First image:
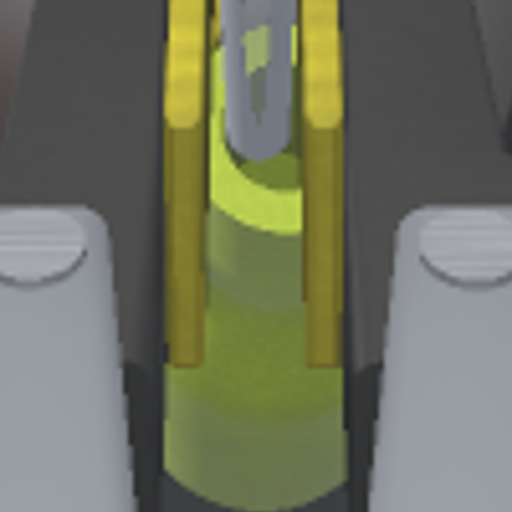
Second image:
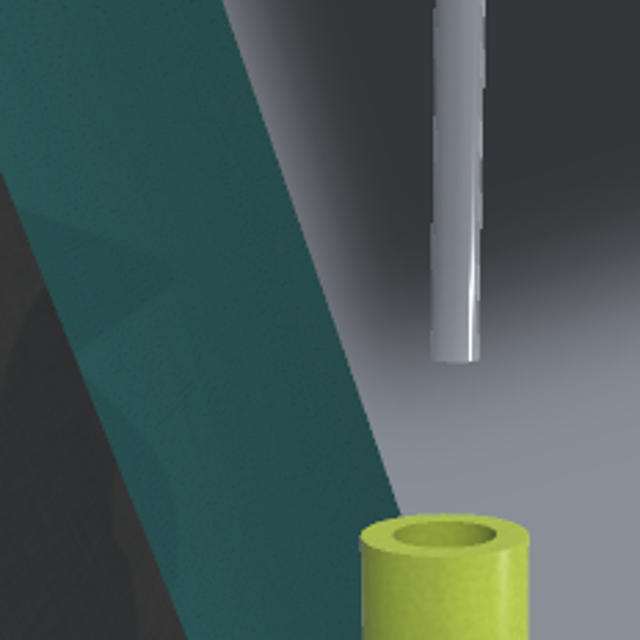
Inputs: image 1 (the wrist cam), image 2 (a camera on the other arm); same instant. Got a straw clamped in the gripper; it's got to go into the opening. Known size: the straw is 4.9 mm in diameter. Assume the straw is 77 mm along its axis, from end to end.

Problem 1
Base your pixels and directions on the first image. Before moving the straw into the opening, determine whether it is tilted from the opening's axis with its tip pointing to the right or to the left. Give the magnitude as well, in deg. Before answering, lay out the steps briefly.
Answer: Tip at x=258, y=128
30 mm back along its center line: x=256, y=12
If it were straight, that would be at x=266, y=12
The difference has a component of 9.8 px to the left
At about 14.89 px/mm, that's 9.8 / 14.89 = 0.7 mm
Its rear end leans asin(0.7 / 30) = 1° that way, so its tip points to the right
Answer: right, 1°

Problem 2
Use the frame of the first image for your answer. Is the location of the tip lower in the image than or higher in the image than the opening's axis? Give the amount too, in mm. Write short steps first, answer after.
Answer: Tip at x=258, y=128, opening at x=285, y=126
Gap along the axis ≈ 17.1 mm
Pushed straight in, it lands at x=254, y=182
Its miss has a component of 56.1 px toward the bottom of the picture
Scale that way ≈ 12.34 px/mm
Offset = 56.1 / 12.34 = 4.5 mm
Answer: lower, 4.5 mm

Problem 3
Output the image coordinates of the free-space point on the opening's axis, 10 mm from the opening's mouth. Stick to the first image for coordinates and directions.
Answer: x=289, y=93

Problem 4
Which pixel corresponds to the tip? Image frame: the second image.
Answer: x=454, y=359

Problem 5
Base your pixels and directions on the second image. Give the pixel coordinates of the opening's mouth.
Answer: x=444, y=534

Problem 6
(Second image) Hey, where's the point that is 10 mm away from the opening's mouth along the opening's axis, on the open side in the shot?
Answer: x=444, y=437

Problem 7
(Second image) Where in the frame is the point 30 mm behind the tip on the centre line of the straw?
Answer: x=459, y=54

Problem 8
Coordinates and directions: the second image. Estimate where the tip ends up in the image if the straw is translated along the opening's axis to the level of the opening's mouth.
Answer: x=455, y=521
